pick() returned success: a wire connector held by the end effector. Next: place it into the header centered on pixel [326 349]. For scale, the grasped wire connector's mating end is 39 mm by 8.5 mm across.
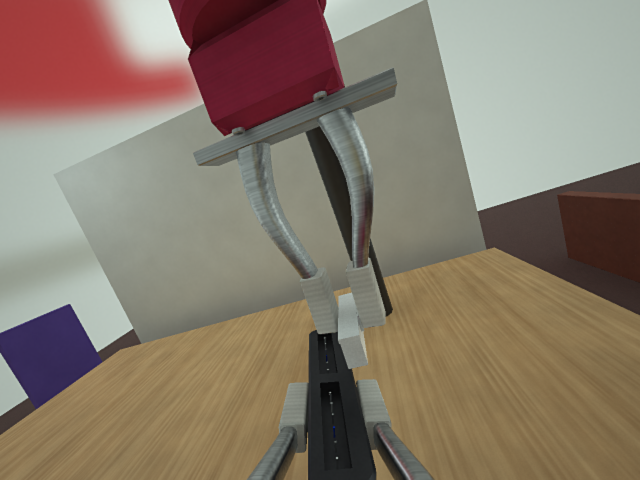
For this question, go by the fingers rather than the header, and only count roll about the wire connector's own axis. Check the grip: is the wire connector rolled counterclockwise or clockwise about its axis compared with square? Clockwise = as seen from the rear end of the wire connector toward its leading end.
counterclockwise
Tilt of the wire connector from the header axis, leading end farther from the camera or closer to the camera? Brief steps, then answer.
If it were straight, the wire connector would be seen about 58° from end-on
It's seen about 56° from end-on
Its rear end leans 58 - 56 = 2° closer to the camera, so its leading end points farther from the camera
Answer: farther
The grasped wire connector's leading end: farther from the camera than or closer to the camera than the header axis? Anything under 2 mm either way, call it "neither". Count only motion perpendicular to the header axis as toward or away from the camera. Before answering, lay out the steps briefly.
Leading end at (355, 339), header at (326, 349)
Gap along the axis ≈ 18.8 mm
Pushed straight in, it lands at (356, 373)
Its miss has a component of 23.4 px closer to the camera
Scale that way ≈ 1.19 px/mm
Offset = 23.4 / 1.19 = 19.7 mm
Answer: closer
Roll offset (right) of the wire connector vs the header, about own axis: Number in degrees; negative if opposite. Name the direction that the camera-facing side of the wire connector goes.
-7
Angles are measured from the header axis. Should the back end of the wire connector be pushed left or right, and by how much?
Right, 15°
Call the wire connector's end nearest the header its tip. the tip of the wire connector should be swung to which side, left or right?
left
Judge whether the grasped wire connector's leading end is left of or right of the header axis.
right
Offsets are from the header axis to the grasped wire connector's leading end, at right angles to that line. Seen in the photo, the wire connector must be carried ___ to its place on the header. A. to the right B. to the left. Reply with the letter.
B
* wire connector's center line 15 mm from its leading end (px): (347, 312)
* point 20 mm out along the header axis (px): (324, 318)
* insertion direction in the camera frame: [0.05, 0.98, 0.18]
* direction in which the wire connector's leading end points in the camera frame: [0.30, 0.93, 0.20]
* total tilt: 15°
